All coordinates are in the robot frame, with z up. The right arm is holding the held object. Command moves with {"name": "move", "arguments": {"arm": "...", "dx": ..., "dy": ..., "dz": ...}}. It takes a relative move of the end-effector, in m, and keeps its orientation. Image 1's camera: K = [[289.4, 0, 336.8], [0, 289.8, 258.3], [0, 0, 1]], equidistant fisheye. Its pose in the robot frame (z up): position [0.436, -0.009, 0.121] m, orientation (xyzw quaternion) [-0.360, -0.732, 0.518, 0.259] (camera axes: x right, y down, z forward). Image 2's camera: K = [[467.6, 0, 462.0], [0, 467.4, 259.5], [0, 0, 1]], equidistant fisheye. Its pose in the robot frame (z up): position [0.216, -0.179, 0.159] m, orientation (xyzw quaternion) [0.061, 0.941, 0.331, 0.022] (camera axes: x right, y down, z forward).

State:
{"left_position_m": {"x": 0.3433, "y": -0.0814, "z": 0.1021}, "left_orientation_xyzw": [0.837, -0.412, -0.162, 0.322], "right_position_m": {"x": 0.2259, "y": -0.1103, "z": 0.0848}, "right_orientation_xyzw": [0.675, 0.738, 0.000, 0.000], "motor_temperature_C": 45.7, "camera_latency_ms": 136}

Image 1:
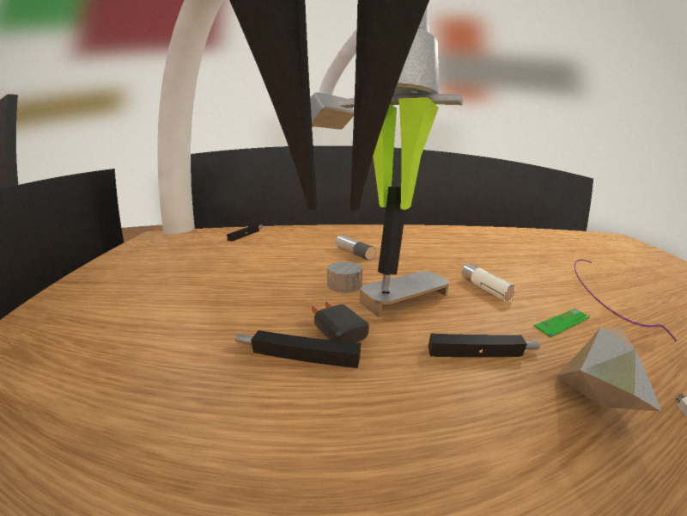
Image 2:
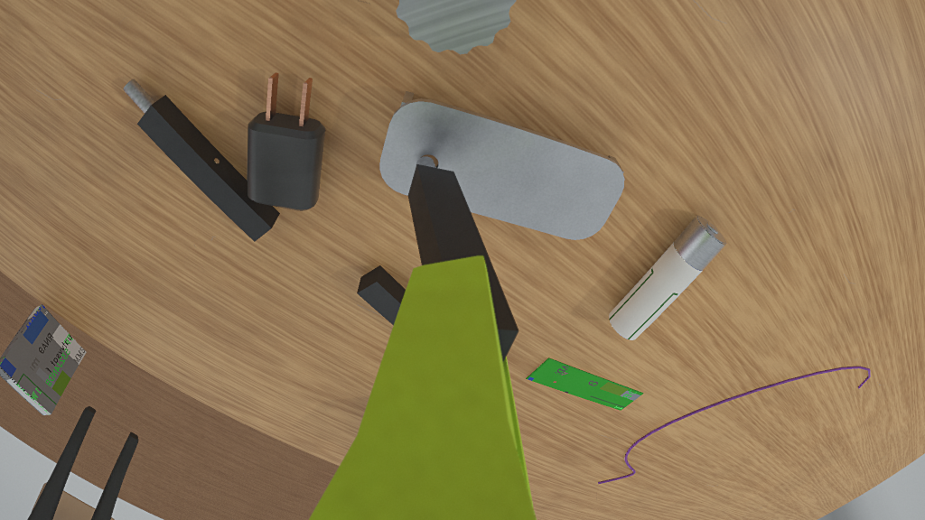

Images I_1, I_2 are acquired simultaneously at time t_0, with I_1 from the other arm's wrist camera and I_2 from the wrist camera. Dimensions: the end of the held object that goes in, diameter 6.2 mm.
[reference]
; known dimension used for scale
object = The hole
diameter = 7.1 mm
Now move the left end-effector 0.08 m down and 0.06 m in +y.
{"name": "move", "arguments": {"arm": "left", "dx": 0.0000, "dy": 0.0600, "dz": -0.0800}}
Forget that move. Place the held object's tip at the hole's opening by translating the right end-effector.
{"name": "move", "arguments": {"arm": "right", "dx": -0.0009, "dy": 0.0009, "dz": -0.0020}}
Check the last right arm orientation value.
[0.675, 0.738, 0.000, 0.000]
